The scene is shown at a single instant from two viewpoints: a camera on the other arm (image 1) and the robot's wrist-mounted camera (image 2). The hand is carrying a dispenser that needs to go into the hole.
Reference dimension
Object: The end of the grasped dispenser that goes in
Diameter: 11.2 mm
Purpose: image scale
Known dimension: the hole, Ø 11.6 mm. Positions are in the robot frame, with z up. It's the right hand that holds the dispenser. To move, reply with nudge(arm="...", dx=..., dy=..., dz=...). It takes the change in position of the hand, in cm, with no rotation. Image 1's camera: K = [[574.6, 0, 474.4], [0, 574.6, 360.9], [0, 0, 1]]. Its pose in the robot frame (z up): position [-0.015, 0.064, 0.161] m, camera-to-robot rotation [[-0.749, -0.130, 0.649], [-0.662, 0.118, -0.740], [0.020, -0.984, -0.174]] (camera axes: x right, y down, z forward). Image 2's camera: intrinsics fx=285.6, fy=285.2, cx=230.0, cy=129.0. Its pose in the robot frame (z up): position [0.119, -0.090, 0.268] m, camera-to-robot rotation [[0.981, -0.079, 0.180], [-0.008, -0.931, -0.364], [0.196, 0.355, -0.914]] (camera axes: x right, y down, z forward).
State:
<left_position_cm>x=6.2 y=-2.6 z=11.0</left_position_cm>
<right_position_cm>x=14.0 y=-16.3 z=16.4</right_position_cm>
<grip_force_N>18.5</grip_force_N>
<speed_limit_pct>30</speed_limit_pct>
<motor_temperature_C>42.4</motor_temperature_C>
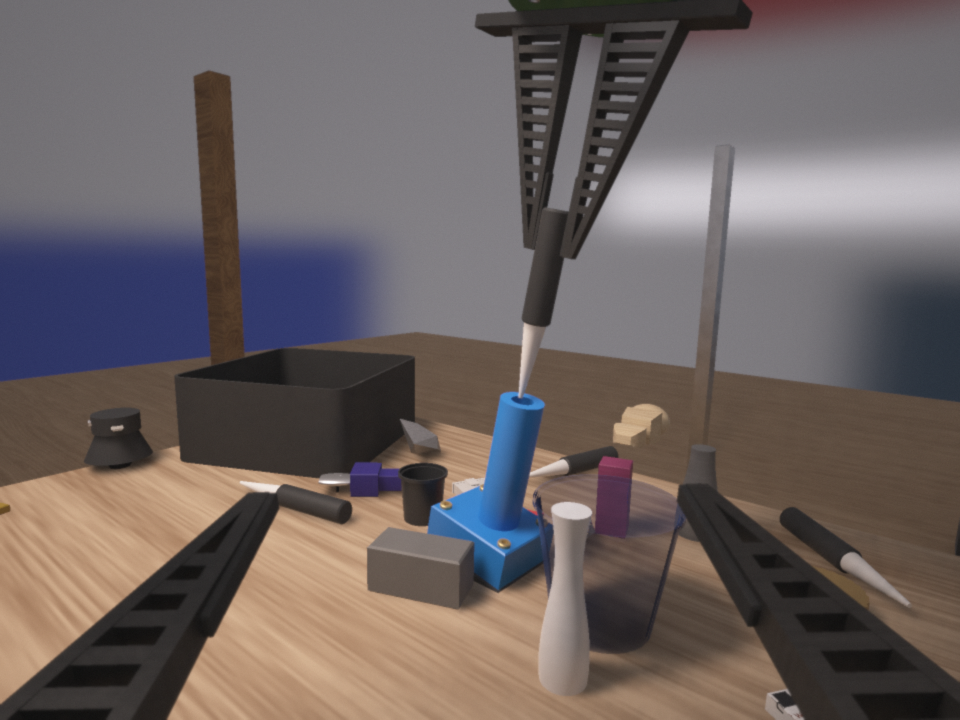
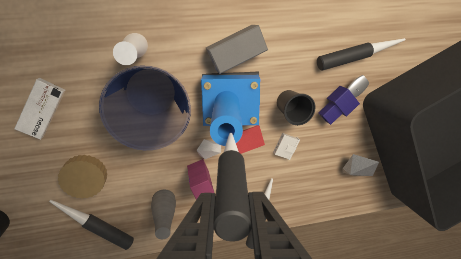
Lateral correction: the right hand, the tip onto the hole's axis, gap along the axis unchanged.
nudge(arm="right", dx=-0.3, dy=0.2, dz=-0.1)
